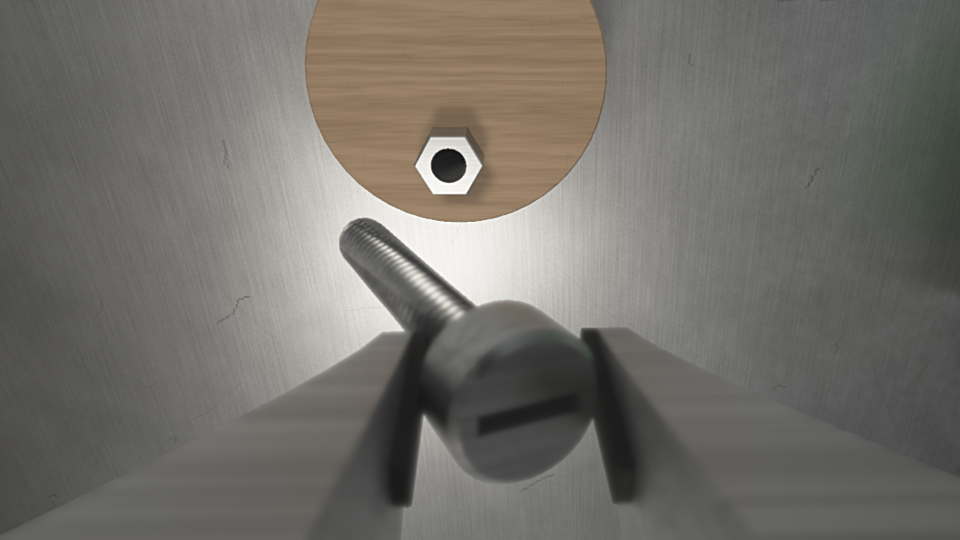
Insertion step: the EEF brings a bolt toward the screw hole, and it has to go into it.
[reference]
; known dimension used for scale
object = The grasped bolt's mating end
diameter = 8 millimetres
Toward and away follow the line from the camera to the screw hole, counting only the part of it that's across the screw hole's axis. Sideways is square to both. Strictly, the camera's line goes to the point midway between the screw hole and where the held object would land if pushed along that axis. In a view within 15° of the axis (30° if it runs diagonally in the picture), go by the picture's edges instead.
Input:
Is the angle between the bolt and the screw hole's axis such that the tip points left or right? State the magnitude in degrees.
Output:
Left, 23.1°
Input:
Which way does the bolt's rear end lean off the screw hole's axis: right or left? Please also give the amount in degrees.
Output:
Right, 23.1°
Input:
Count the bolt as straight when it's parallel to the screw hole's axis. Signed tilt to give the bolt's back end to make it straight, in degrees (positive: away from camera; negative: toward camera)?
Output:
+15.9°
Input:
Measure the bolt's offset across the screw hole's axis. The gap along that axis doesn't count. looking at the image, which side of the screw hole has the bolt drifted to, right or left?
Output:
left
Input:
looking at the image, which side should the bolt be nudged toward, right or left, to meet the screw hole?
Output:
right
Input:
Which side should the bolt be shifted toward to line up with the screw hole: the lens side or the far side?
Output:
the far side
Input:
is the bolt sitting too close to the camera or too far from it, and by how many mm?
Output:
too close to the camera, 6.3 mm
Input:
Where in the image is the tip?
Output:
[362, 241]
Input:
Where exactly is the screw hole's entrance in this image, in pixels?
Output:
[448, 166]
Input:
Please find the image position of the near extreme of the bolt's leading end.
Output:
[368, 217]
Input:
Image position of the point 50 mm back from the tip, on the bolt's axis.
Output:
[513, 395]
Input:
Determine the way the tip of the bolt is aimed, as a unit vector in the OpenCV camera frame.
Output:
[-0.43, -0.32, 0.85]
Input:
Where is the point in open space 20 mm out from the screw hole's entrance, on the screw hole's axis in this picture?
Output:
[442, 192]
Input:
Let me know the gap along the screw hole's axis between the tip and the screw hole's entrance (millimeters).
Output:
69.0 mm
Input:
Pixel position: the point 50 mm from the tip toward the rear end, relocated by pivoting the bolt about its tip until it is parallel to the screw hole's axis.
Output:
[251, 476]
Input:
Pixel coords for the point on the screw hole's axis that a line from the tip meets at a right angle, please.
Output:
[416, 296]
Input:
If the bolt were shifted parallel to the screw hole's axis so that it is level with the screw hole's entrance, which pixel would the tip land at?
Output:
[416, 128]
